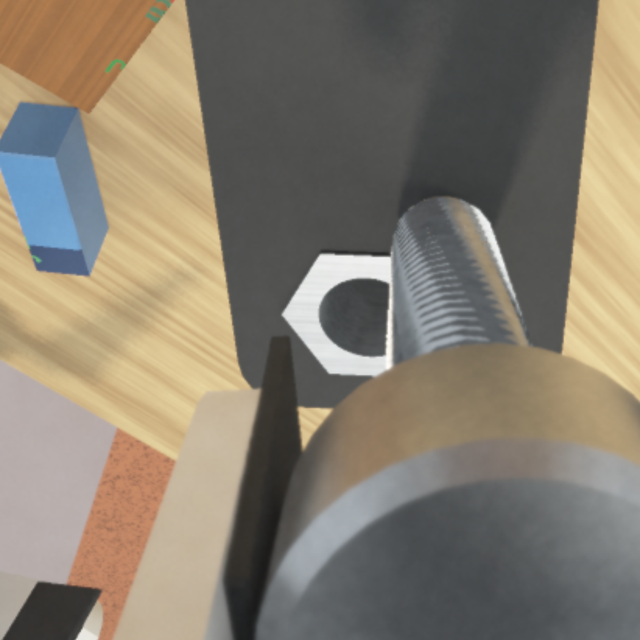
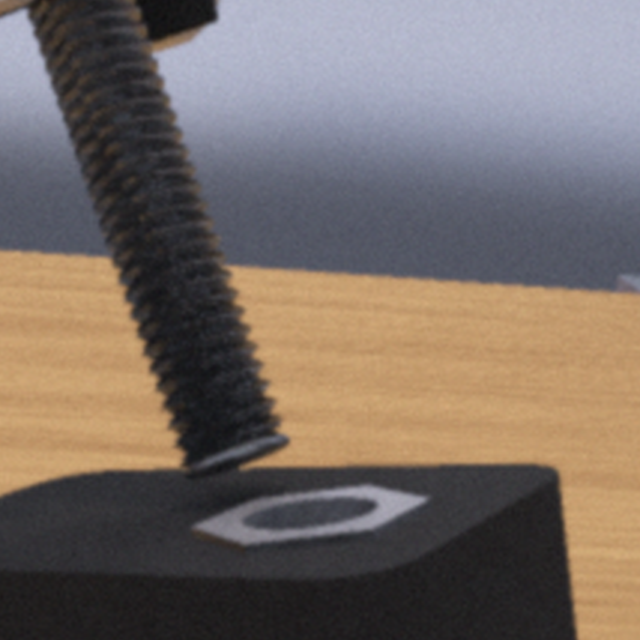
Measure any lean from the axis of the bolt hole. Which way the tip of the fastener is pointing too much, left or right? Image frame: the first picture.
It points too much to the left.

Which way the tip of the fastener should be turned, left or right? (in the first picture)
It should be turned to the right.

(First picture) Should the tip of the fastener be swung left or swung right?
It should be swung right.

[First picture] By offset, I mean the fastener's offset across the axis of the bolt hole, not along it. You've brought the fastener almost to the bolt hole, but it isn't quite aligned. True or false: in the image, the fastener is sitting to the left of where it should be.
False

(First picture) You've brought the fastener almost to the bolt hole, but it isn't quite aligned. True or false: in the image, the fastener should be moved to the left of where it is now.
True

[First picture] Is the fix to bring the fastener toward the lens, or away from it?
Away from the lens, 20.1 mm.

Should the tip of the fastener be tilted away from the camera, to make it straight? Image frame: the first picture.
No

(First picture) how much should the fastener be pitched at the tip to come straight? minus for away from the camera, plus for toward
+19°
